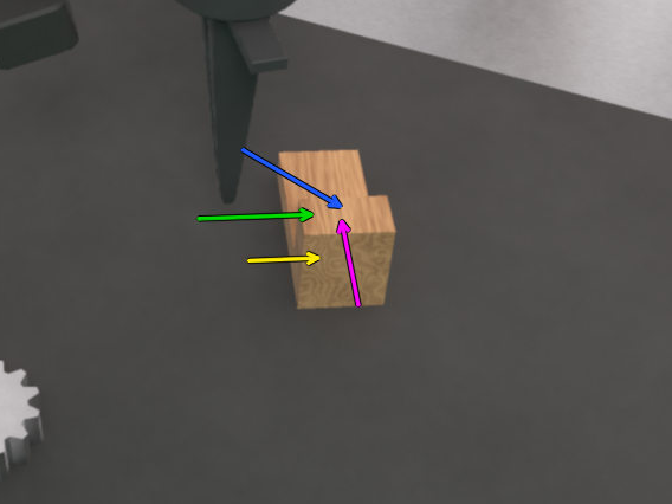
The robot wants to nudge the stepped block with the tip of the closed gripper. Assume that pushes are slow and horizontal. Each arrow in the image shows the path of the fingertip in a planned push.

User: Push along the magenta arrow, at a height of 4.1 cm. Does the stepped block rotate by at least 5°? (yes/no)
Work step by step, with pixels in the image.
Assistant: The push goes from (358, 304) to (341, 221).
In the image, it goes mostly up.
The center of mass is at (333, 230). Projected to the push's height, it's at (337, 197).
The push's line passes through the center of mass.
Pushing up, through the center of mass, slides it with almost no turn.
Answer: no
